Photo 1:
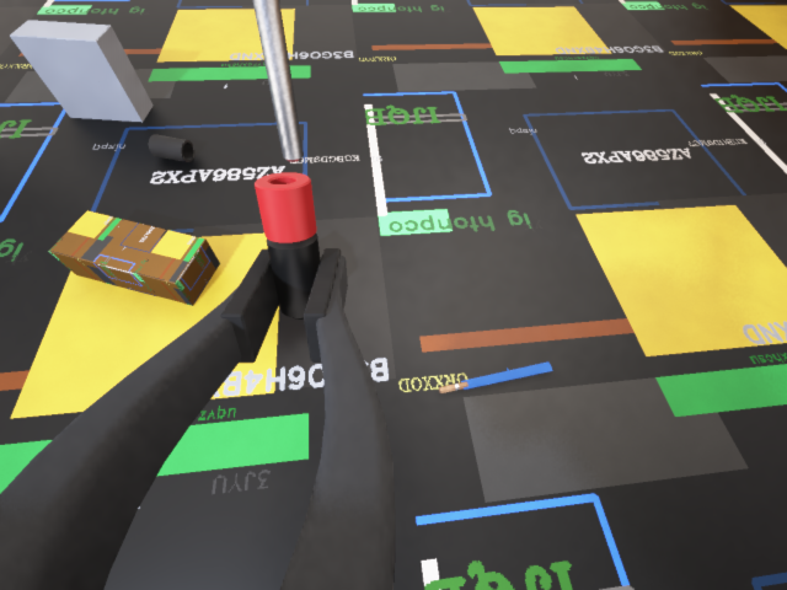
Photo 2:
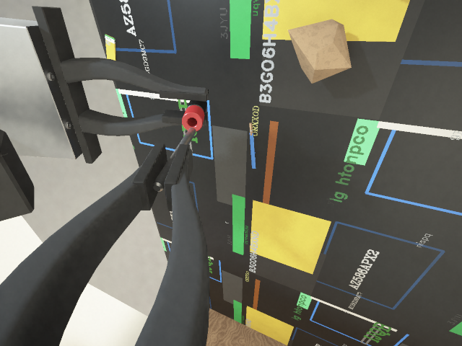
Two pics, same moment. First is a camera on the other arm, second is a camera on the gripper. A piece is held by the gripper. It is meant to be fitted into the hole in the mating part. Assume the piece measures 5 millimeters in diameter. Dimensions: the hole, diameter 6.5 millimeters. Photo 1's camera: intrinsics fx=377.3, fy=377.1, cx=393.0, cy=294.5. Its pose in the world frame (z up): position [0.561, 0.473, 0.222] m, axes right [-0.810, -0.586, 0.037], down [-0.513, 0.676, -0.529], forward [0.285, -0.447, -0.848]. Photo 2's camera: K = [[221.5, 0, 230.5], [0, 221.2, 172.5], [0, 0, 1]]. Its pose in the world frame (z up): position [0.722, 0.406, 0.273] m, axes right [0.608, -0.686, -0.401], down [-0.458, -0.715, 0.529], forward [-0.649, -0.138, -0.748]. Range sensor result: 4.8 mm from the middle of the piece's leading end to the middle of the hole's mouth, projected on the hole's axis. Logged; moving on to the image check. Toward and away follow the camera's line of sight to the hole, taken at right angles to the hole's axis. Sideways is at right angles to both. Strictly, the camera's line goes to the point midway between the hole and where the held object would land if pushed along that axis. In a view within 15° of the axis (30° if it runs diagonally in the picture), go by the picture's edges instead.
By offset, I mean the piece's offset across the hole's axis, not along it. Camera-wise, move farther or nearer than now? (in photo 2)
Nearer
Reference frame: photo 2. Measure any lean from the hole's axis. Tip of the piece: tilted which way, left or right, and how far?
7° to the right
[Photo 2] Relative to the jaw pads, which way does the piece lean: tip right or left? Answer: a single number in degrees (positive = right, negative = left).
7
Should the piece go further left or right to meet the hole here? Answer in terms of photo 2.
left
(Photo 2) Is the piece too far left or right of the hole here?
right
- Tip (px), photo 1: [294, 159]
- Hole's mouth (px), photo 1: [282, 180]
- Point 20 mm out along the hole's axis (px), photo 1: [268, 90]
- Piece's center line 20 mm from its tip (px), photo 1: [277, 66]
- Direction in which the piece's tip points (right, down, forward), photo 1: [0.00, 0.75, 0.66]
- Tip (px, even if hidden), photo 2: [192, 130]
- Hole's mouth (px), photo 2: [192, 122]
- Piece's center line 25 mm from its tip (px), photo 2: [181, 148]
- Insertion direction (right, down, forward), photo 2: [-0.01, -0.58, 0.81]
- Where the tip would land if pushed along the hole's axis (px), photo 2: [193, 127]
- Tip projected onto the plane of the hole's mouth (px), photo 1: [296, 178]
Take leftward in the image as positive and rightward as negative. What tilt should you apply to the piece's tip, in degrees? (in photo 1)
2°
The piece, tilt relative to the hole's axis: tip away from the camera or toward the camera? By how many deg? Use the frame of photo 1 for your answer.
7° away
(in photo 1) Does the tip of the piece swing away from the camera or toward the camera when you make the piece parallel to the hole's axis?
Toward
